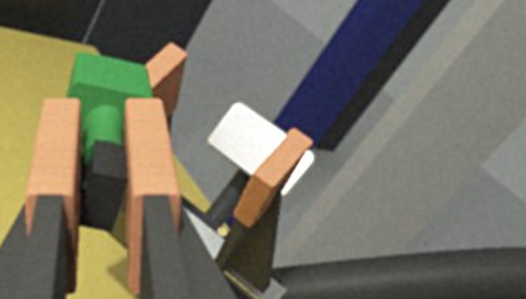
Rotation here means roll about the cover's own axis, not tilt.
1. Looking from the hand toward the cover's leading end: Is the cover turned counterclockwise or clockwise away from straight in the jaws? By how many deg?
clockwise, 13.7°

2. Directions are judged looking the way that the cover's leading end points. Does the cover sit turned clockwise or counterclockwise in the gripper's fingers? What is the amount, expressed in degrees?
clockwise, 13.7°
